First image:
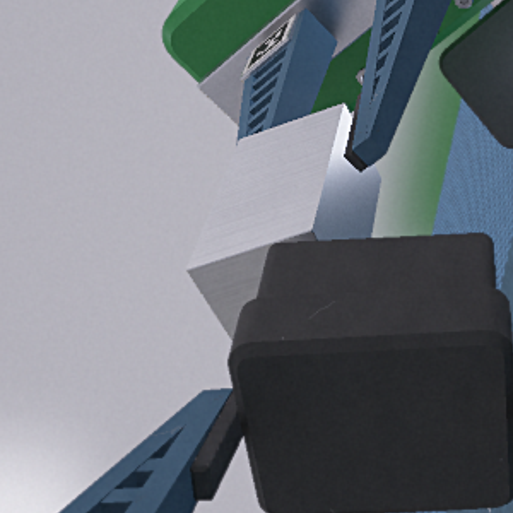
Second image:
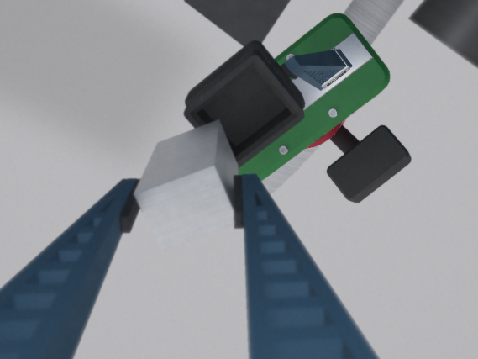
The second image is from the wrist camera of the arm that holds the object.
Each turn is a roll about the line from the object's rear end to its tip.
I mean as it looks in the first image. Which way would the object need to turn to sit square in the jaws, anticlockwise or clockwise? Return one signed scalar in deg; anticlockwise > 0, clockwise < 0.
+19
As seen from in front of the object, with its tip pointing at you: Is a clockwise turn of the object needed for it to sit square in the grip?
no
